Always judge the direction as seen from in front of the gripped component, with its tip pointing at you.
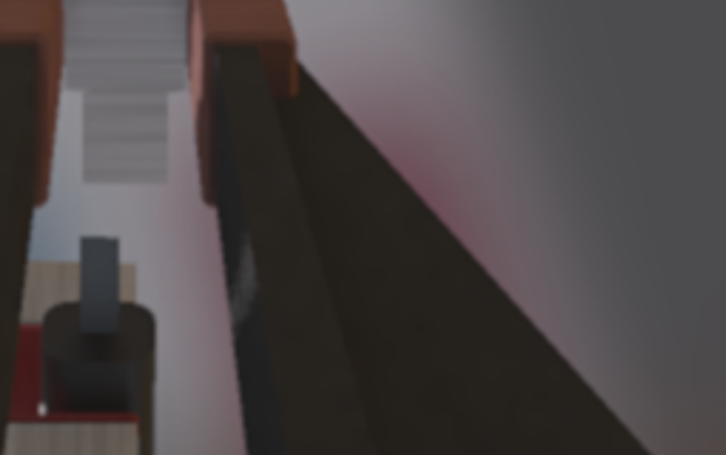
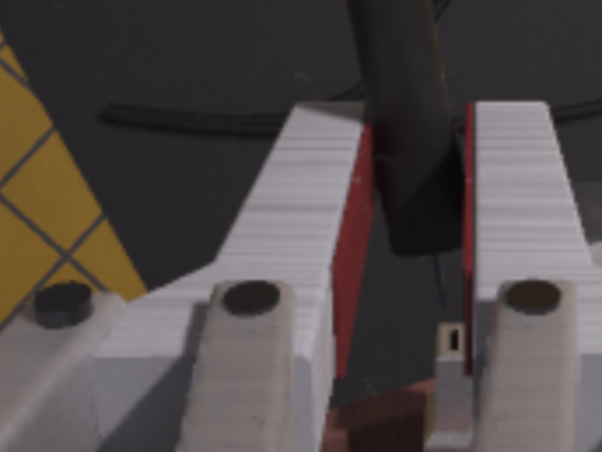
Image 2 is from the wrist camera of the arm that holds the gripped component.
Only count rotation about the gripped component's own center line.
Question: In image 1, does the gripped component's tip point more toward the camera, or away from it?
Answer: toward
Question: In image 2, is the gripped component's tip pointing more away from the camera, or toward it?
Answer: away
